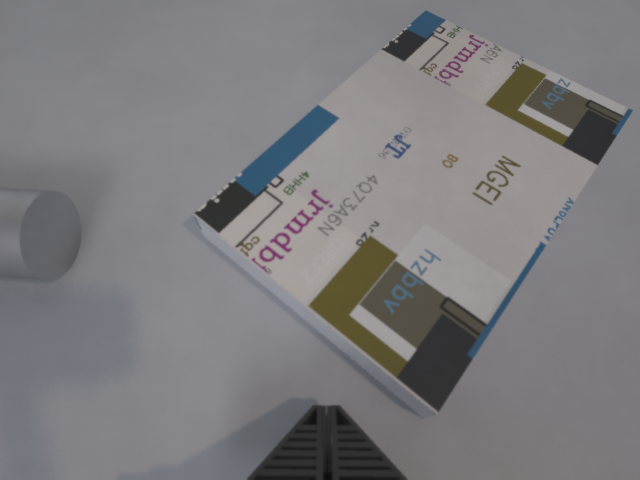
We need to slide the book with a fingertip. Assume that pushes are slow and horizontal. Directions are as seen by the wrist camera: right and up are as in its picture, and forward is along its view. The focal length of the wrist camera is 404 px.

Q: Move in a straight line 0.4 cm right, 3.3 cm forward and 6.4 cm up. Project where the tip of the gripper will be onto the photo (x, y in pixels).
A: [334, 243]

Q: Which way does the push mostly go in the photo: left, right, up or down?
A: up

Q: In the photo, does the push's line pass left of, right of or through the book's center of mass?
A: Left of it

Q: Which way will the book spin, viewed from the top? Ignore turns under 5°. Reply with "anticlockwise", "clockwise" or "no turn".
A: clockwise

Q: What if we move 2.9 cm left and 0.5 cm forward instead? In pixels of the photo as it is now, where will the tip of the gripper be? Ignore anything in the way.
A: [249, 409]

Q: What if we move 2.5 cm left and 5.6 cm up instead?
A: [260, 266]

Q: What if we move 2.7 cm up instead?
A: [326, 345]

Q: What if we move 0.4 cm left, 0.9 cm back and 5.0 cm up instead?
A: [315, 283]

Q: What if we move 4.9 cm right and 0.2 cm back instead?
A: [460, 418]

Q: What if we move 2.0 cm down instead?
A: [326, 470]

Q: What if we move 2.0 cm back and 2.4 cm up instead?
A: [327, 367]

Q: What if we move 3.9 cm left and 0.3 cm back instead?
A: [218, 419]
